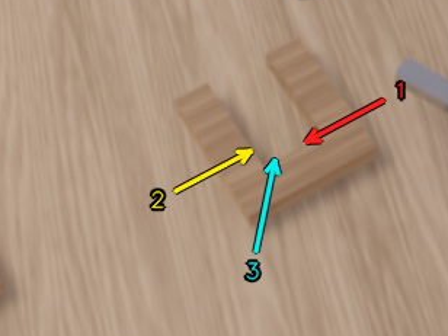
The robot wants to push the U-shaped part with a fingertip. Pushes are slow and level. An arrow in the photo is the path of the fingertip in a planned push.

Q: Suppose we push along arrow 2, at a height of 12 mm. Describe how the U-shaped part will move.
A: It slides along with almost no turn.
